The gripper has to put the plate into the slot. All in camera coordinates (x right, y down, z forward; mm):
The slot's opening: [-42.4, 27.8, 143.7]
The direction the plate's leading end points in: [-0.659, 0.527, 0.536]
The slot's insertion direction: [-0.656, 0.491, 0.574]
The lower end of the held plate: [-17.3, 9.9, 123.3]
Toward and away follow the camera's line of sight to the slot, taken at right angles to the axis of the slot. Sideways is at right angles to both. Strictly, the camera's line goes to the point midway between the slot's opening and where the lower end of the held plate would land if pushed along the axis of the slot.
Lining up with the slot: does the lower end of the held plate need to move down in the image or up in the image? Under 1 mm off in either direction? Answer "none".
none
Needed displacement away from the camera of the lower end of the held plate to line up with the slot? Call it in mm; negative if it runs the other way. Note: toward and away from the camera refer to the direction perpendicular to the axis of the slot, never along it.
-1
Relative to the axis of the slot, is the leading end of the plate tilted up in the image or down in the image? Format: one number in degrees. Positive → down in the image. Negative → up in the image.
1.5
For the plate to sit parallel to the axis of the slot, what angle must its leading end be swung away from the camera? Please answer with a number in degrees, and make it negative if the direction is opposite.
2.6
